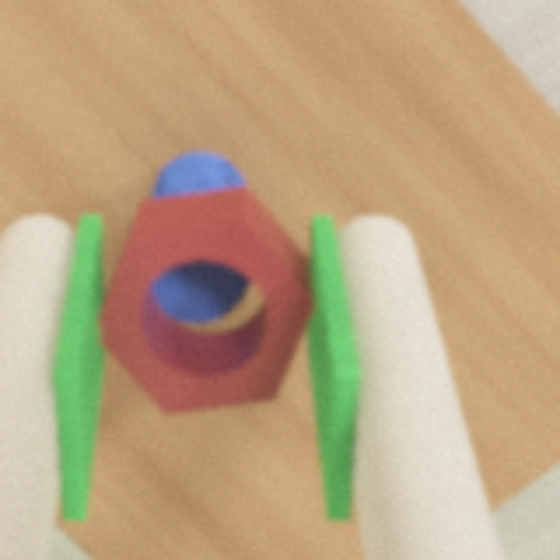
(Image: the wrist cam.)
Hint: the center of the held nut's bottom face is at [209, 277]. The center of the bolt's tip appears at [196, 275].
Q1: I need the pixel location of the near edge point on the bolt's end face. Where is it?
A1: [198, 225]

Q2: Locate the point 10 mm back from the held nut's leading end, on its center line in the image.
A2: [203, 318]

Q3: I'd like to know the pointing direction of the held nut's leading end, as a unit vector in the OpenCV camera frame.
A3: [0.05, -0.23, 0.97]

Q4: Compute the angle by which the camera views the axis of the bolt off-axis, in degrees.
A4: 25°

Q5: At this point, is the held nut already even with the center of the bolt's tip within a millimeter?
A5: yes

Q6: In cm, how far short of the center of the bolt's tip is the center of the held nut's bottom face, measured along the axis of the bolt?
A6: 0.07 cm

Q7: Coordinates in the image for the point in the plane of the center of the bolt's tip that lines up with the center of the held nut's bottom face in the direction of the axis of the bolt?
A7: [209, 274]

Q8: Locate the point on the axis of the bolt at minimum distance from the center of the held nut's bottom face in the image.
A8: [196, 278]

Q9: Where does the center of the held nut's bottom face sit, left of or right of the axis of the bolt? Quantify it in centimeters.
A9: right, 0.13 cm

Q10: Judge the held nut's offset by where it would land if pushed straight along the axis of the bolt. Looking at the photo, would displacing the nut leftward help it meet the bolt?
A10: Yes

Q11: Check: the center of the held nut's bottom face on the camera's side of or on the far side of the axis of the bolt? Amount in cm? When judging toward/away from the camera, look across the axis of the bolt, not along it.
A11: camera's side, 0.02 cm
